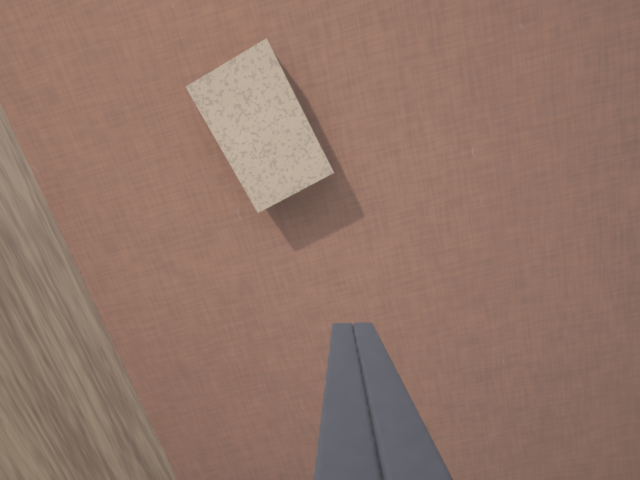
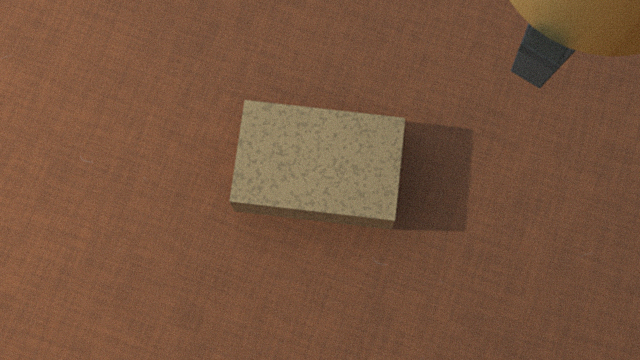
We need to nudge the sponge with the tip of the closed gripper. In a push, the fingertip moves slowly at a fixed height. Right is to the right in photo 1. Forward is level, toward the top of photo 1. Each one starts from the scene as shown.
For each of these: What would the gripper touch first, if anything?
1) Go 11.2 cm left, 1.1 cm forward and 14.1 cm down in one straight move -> Nothing
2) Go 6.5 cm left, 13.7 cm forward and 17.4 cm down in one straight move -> The sponge
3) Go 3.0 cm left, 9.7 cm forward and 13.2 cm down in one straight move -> Nothing
